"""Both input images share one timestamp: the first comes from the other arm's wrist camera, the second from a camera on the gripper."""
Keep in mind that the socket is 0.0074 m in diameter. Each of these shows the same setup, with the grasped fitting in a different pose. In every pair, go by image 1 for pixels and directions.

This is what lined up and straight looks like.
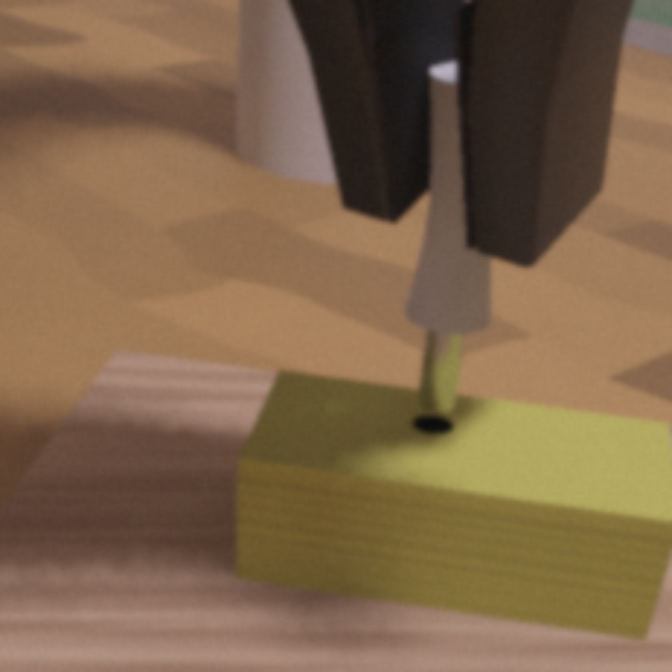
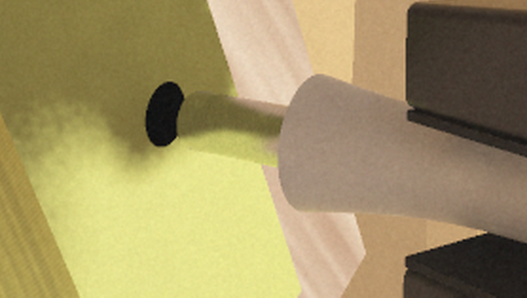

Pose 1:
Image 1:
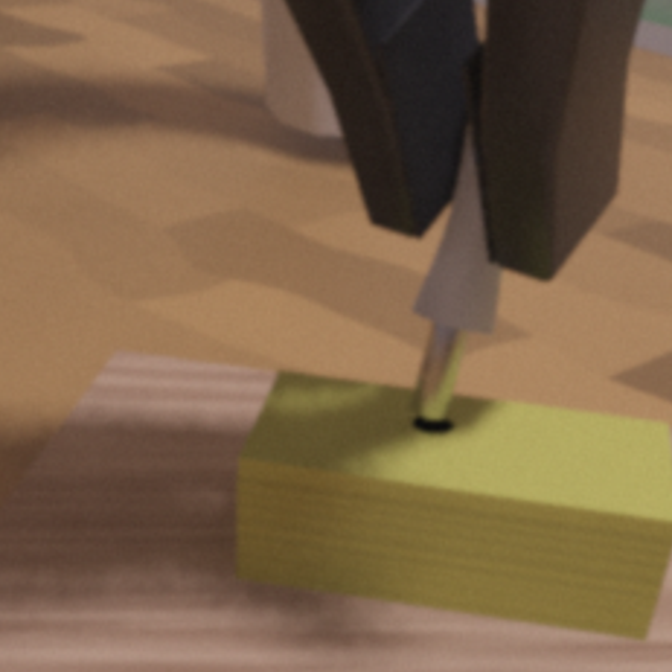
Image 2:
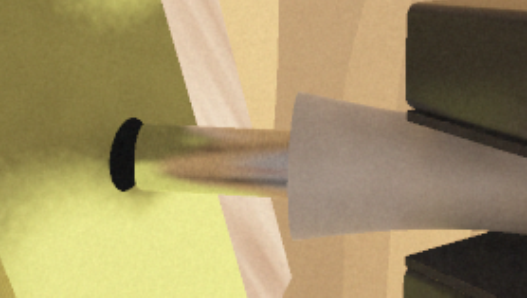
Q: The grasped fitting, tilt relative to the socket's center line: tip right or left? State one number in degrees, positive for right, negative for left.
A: -8
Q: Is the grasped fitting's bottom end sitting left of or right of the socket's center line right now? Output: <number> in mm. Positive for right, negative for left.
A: -1.3
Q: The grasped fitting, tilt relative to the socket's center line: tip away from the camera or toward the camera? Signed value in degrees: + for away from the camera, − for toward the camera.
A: -15
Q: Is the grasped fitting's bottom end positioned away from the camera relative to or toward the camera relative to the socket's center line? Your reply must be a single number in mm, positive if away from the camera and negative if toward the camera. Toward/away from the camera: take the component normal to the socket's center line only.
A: -1.2
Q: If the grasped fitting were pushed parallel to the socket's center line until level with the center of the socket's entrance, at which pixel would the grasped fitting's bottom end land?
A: (424, 426)
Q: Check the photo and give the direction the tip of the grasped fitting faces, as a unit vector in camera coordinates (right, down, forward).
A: [-0.24, 0.88, 0.40]

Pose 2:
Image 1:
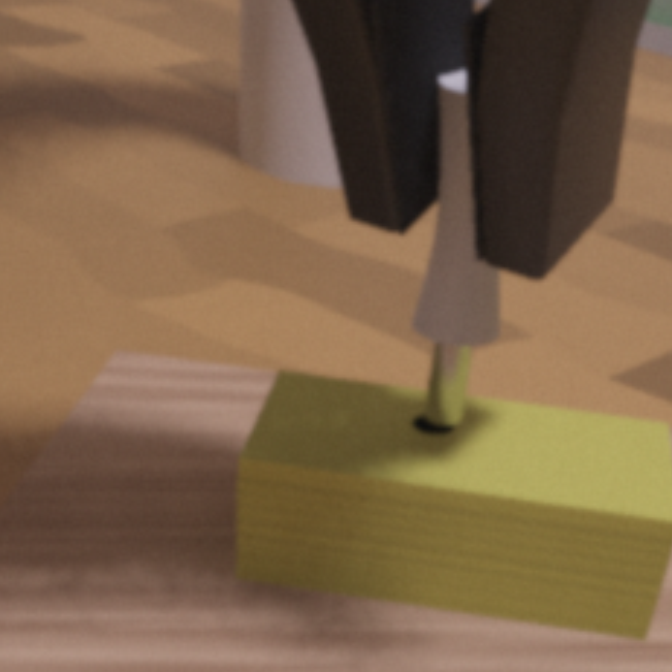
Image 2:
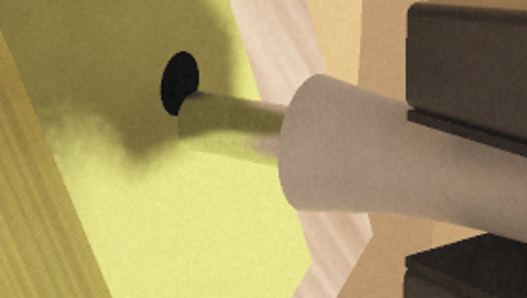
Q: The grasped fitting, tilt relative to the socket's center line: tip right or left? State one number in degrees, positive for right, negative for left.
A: 0
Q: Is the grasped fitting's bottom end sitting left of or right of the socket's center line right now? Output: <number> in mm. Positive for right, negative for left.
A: 1.5
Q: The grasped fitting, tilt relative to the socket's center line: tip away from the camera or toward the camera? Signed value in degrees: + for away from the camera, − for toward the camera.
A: 0
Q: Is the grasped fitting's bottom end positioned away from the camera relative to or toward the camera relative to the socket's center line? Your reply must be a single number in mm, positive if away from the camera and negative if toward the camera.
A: -3.6
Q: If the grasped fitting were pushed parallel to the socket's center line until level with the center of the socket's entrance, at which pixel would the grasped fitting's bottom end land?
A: (440, 435)
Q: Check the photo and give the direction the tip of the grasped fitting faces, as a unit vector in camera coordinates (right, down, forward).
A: [-0.07, 0.78, 0.63]

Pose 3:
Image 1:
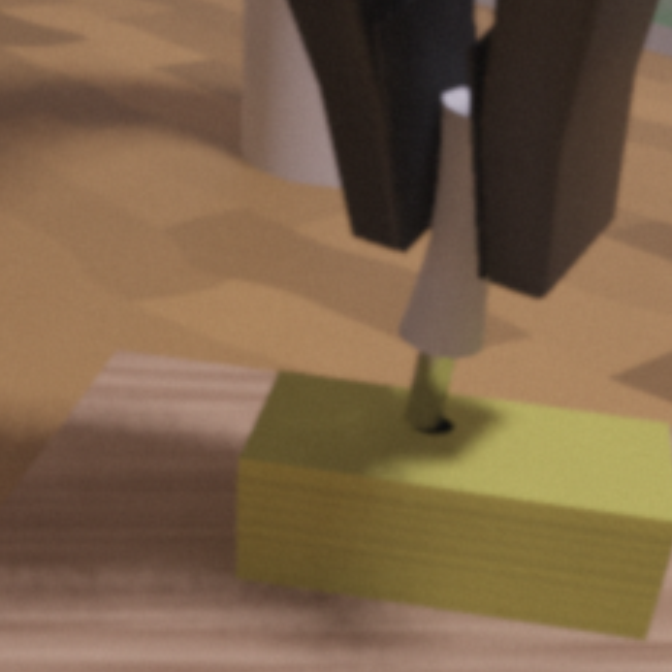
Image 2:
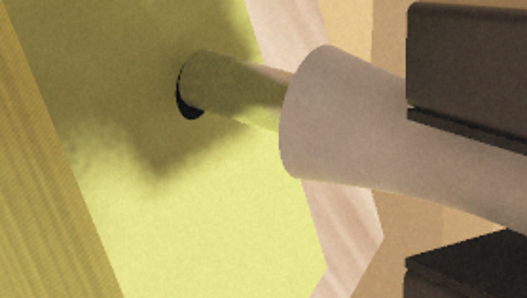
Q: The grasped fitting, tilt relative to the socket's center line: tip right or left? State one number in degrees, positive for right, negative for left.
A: -5
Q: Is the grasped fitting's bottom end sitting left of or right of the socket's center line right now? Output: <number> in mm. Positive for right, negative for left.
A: -1.9
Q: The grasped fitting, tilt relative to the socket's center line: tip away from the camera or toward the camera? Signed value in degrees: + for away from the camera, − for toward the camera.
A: 3
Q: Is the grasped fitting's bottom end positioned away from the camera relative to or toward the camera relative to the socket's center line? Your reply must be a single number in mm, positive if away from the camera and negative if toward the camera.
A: -0.3
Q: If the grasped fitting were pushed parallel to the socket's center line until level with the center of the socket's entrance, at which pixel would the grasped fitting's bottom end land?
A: (421, 424)
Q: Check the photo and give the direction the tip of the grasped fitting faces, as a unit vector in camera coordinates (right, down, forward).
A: [-0.15, 0.73, 0.67]
